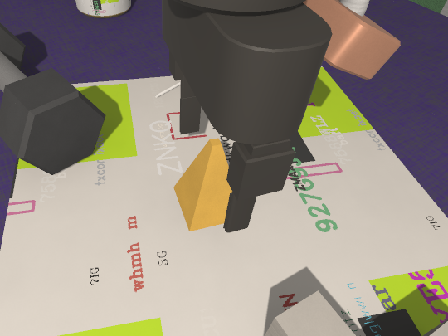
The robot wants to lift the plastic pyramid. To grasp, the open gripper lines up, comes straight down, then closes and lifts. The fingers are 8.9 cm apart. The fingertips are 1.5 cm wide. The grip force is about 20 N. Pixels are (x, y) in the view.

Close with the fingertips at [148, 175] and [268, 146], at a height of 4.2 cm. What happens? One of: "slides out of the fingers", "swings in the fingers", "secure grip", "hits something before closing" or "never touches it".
secure grip
